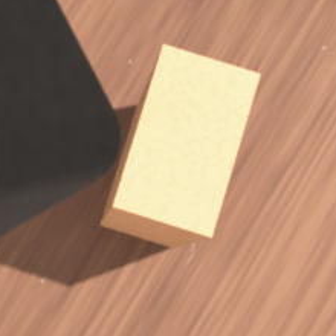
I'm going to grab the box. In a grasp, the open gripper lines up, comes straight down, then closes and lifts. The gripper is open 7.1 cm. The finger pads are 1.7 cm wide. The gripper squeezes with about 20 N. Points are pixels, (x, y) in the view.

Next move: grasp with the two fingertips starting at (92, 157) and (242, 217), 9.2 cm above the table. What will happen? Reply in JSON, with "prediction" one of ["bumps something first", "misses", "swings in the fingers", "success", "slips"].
{"prediction": "success"}
